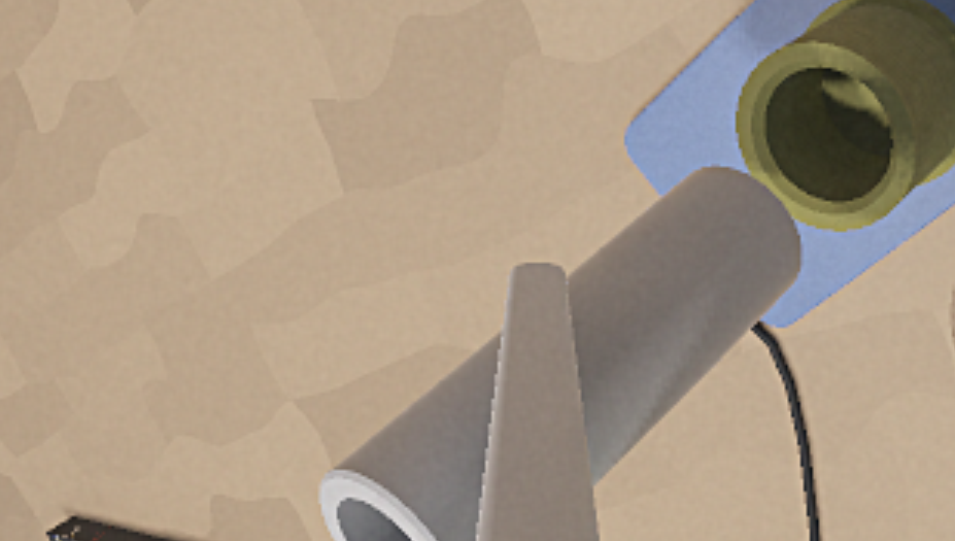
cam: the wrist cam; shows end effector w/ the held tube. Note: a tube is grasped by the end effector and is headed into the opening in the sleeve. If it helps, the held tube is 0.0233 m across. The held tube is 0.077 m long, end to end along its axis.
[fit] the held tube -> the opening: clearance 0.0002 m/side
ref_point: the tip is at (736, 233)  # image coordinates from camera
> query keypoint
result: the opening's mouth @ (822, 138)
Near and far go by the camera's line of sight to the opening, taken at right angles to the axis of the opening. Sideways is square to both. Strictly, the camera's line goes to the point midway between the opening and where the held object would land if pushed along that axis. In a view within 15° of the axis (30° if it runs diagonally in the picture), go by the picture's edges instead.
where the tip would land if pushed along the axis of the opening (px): (810, 175)
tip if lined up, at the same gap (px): (749, 194)
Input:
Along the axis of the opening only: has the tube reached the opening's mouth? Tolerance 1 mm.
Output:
no
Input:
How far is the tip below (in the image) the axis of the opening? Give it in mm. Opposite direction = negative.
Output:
3.5
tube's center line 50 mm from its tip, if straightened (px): (543, 383)
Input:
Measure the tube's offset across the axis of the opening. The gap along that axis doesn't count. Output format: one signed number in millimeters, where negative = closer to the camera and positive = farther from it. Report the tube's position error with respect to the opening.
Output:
6.4
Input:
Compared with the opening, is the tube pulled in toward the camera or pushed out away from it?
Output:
Pushed out
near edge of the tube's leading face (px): (781, 201)
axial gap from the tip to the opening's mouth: 26.4 mm
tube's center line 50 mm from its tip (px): (530, 423)
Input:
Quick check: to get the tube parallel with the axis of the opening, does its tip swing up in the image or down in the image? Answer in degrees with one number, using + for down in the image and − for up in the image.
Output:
4
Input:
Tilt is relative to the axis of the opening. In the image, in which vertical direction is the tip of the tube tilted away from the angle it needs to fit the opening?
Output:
Up
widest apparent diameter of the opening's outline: 143 px
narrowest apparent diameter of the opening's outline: 120 px
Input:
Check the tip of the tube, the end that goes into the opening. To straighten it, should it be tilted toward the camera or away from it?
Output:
Away from it
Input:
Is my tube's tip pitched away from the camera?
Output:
No.
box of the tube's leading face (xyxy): [673, 166, 802, 298]
